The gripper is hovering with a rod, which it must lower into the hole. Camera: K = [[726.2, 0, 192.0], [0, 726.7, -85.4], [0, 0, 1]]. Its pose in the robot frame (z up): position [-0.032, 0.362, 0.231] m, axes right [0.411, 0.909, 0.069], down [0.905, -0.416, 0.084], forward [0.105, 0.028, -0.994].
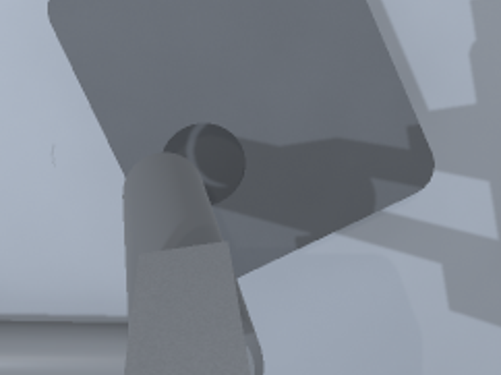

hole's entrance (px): (202, 164)
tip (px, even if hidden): (162, 190)
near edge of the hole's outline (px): (197, 123)
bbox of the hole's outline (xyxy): [160, 123, 245, 206]
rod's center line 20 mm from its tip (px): (169, 223)
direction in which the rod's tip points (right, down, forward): [-0.11, 0.00, 0.99]
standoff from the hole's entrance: 27.8 mm
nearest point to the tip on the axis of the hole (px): (211, 210)
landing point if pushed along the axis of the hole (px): (160, 146)

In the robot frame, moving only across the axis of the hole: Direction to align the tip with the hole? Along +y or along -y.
+y

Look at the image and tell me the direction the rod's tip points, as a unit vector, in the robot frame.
[0.06, -0.08, -1.00]

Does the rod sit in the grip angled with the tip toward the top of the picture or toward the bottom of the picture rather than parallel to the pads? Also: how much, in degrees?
3 degrees up

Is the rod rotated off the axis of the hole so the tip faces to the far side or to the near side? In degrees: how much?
5 degrees to the far side

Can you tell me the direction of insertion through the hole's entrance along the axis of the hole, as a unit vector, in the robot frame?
[0.00, 0.00, -1.00]

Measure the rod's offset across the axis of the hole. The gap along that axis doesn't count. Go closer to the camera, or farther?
Farther.

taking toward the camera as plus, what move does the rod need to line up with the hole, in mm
-7.4 mm

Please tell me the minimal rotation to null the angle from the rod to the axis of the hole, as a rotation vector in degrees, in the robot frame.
[4, 3, 0]
